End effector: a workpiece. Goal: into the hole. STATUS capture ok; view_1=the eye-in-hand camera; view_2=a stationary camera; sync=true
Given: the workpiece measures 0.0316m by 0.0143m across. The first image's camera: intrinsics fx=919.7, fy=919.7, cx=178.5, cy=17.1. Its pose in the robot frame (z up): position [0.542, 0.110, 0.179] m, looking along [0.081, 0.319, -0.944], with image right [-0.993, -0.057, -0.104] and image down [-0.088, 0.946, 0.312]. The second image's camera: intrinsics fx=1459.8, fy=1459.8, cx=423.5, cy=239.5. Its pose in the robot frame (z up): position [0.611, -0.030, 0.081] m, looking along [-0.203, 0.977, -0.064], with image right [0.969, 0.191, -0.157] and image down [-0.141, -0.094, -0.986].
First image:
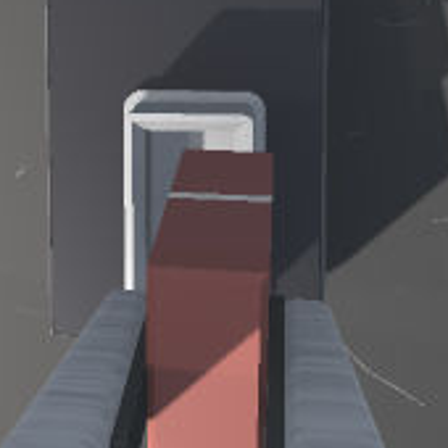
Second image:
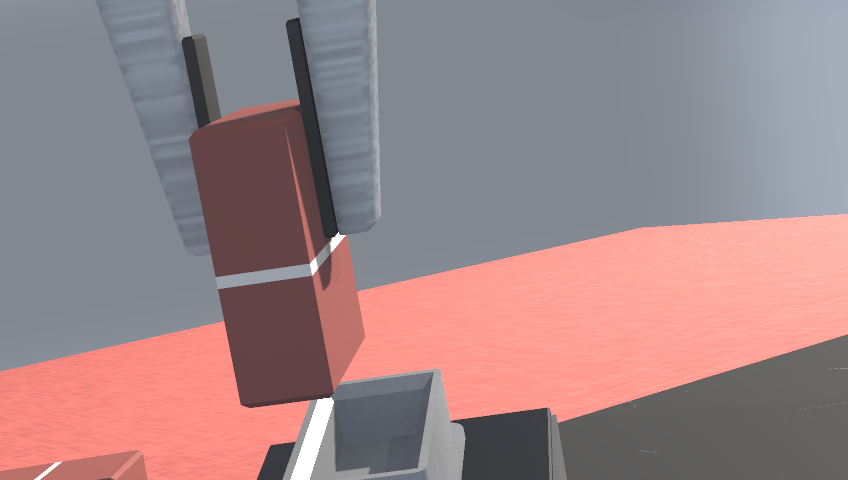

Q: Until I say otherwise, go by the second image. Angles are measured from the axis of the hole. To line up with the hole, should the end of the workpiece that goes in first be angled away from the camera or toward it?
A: away

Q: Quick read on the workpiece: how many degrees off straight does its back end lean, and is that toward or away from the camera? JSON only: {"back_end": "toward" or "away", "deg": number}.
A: {"back_end": "away", "deg": 6.2}

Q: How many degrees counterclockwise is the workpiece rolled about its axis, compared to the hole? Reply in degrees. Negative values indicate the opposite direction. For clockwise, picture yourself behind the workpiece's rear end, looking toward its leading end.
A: -1.2

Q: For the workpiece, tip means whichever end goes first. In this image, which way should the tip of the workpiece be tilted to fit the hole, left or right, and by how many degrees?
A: Right, 1.5 degrees
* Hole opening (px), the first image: [188, 225]
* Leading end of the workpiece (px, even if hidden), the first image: [226, 240]
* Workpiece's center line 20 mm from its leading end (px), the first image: [218, 302]
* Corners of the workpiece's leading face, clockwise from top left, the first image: [189, 152], [267, 156], [262, 325], [188, 321]
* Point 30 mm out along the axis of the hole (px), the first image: [167, 291]
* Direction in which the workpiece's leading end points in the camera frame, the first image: [0.11, -0.20, 0.97]
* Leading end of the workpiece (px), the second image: [307, 374]
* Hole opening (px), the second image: [366, 424]
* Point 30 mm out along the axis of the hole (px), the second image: [329, 249]
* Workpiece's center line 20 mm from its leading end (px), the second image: [285, 253]
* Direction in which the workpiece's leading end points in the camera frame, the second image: [0.16, 0.97, 0.18]
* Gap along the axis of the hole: 10 mm
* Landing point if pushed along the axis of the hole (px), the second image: [320, 433]
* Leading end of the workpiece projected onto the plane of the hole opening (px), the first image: [230, 220]

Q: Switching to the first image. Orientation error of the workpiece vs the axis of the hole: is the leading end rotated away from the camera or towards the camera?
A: Towards

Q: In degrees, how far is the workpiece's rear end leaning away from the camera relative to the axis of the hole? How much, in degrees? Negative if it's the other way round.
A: +6.2
